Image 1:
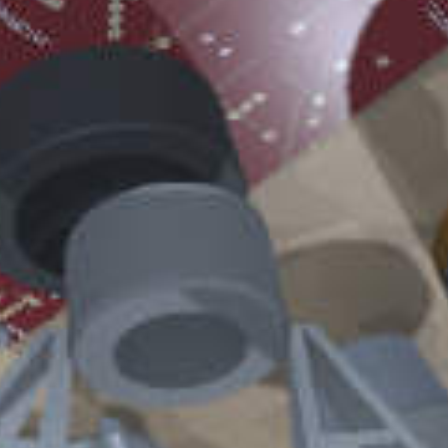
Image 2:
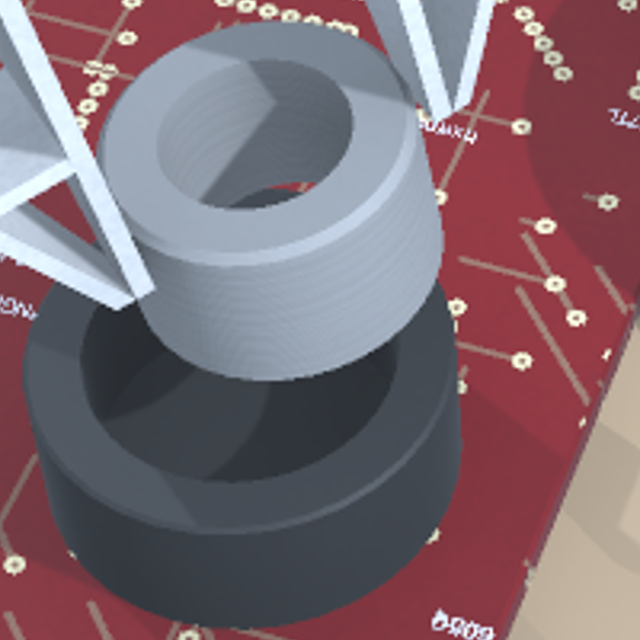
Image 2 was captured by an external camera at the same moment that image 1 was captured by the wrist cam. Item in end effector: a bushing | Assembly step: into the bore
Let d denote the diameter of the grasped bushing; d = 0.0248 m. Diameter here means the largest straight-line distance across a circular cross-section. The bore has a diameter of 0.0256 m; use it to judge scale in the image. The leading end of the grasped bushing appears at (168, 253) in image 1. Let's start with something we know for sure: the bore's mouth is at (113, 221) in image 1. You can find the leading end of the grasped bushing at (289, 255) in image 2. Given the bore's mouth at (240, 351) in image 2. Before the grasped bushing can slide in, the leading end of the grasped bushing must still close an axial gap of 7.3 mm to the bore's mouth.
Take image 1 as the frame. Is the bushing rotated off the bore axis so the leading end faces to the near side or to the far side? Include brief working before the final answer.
If it were straight, the bushing would be seen about 53° from end-on
It's seen about 49° from end-on
Its back end leans 53 - 49 = 4° to the near side, so its leading end points to the far side
So: far side

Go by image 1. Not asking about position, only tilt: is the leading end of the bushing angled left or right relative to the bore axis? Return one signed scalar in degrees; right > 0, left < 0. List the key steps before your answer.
Leading end at (168, 253)
10 mm back along its center line: (176, 317)
If it were straight, that would be at (183, 320)
The difference has a component of 6.7 px left
At about 8.79 px/mm, that's 6.7 / 8.79 = 0.8 mm
Its back end leans asin(0.8 / 10) = 5° that way, so its leading end points right
So: 5

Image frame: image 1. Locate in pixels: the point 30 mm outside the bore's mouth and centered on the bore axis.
(152, 427)

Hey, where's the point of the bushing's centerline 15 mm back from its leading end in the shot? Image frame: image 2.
(255, 133)

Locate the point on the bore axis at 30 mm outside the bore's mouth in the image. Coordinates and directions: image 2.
(206, 109)

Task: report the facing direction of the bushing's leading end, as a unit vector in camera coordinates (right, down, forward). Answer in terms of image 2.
[0.06, 0.64, 0.76]

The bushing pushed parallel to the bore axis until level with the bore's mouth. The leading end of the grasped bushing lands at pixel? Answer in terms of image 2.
(295, 309)

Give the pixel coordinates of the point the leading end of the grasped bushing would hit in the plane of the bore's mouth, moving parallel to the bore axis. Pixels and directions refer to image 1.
(158, 209)
